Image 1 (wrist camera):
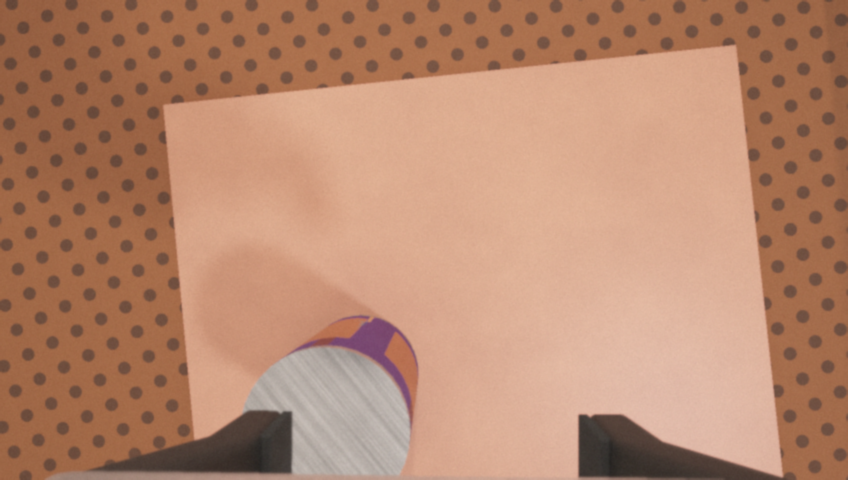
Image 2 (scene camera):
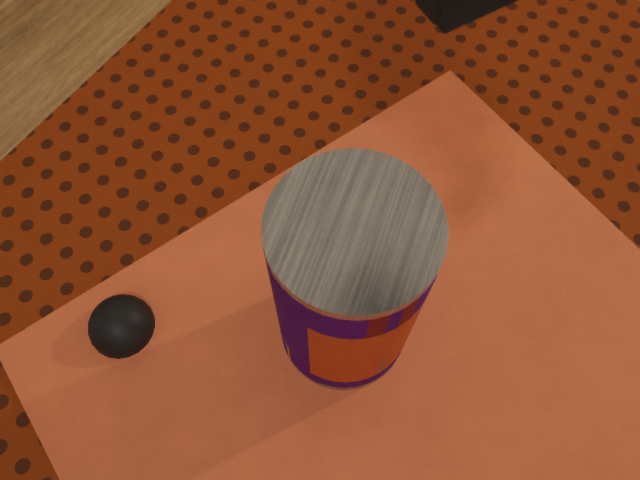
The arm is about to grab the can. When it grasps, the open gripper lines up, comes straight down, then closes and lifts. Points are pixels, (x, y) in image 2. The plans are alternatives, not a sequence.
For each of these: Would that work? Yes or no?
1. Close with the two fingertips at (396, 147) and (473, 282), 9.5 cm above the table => No
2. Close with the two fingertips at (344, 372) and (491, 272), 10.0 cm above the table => No
